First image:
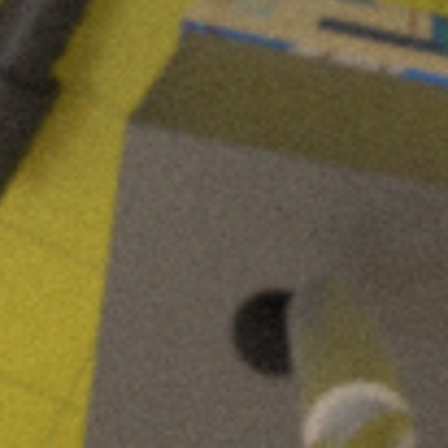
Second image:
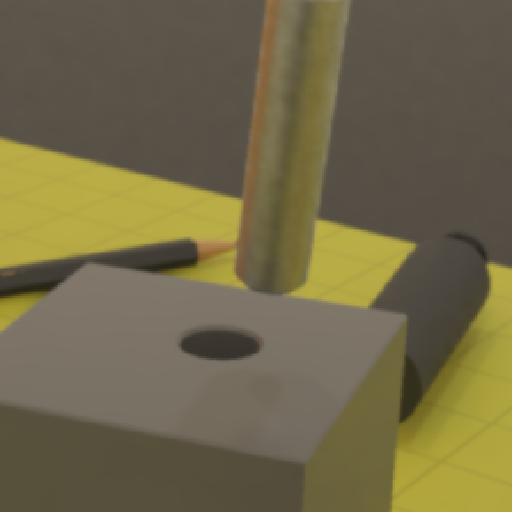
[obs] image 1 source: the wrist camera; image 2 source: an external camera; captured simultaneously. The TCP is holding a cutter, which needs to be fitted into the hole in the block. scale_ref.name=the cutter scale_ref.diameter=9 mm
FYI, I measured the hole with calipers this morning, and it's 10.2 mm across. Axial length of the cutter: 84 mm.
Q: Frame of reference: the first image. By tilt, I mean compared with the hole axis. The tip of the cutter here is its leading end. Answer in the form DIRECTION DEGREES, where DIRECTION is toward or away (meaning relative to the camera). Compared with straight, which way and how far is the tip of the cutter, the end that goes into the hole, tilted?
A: away 7

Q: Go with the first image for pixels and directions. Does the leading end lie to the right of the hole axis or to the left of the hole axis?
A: right

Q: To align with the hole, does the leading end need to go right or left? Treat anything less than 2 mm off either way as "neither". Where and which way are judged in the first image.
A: left

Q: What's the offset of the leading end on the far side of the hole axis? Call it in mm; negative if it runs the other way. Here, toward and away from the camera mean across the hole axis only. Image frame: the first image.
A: -8

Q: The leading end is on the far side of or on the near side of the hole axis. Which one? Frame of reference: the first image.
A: near side

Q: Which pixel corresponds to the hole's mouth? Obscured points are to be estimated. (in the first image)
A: (279, 335)

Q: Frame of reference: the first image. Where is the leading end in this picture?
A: (331, 315)

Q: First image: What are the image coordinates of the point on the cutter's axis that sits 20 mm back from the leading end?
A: (345, 374)

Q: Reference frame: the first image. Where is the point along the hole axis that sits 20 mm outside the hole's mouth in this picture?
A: (261, 409)

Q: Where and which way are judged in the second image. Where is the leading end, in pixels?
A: (270, 280)

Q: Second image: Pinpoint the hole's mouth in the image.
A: (219, 342)

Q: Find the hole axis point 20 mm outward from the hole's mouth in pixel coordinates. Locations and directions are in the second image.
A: (225, 192)

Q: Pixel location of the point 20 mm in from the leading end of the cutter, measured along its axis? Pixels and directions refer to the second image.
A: (291, 127)

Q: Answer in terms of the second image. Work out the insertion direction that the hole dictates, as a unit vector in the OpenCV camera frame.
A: [-0.02, 0.91, 0.41]

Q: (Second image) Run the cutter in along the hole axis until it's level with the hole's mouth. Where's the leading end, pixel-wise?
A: (265, 367)

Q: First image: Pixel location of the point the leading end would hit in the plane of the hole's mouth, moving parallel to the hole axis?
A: (338, 278)
